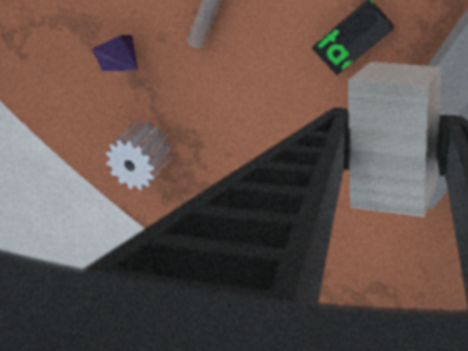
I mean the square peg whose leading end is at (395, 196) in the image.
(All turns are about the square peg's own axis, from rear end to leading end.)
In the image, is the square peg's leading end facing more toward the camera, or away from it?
Away
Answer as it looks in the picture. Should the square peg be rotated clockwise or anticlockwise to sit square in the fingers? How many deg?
Anticlockwise, 13°
